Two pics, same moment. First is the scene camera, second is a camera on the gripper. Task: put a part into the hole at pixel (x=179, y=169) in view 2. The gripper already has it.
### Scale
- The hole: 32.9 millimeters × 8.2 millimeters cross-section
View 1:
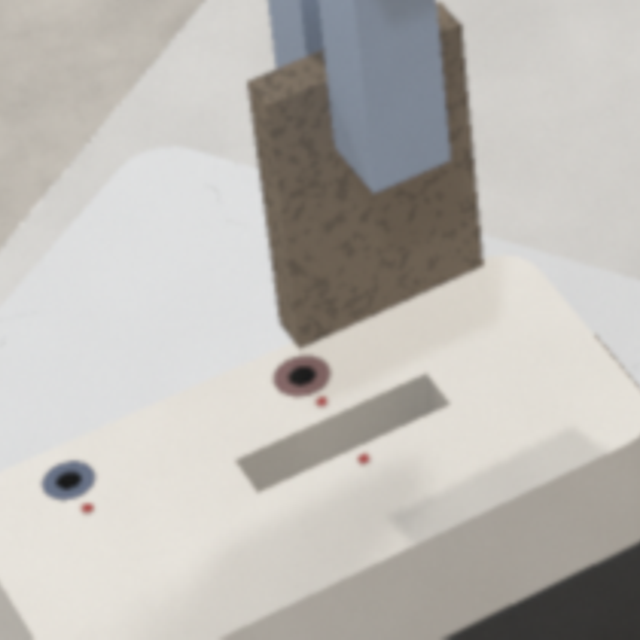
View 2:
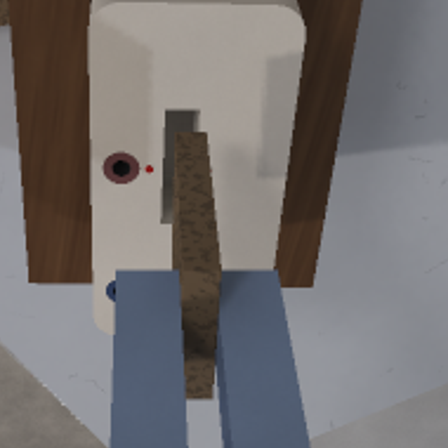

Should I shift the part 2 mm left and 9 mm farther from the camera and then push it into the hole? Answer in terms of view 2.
Yes. It's already straight, so go ahead.
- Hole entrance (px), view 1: [343, 432]
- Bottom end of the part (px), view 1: [382, 295]
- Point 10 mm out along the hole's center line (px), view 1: [337, 385]
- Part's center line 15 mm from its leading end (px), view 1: [374, 222]
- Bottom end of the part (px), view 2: [188, 194]
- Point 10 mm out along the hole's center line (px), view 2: [180, 191]
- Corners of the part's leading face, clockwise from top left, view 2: [174, 131], [206, 131], [200, 252], [171, 252]
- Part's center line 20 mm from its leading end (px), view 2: [192, 247]
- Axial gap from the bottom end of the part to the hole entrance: 25 mm
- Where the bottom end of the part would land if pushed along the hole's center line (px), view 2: [184, 138]
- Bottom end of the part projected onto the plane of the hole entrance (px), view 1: [397, 411]

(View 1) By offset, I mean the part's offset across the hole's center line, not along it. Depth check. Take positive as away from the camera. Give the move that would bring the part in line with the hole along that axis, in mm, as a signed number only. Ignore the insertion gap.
-2

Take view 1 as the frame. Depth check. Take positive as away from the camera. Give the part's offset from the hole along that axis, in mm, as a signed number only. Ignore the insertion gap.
+2
